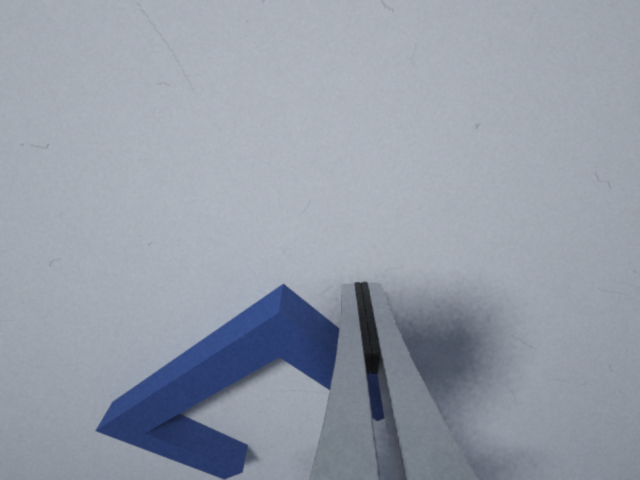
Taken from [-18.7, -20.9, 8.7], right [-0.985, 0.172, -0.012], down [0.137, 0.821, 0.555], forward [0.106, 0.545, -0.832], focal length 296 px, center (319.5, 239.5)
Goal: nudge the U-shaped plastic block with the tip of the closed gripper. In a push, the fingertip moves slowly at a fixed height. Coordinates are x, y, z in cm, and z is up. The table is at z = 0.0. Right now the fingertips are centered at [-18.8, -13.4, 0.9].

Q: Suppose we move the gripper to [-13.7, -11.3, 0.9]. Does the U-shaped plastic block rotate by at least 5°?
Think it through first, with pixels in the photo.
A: The push goes from [360, 291] to [244, 342].
In the photo, it goes mostly left.
The center of mass is at [227, 395].
The push's line passes above the center of mass.
Pushing left, above the center of mass, turns it counterclockwise.
Answer: Yes

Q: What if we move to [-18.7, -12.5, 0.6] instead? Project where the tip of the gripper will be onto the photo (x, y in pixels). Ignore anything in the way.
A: [359, 303]

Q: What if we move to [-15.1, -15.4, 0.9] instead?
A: [243, 259]

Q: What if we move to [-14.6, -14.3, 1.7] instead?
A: [236, 303]

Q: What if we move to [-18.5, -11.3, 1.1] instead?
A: [358, 335]

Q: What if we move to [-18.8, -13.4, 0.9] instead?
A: [362, 290]

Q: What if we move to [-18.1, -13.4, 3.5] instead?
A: [345, 356]
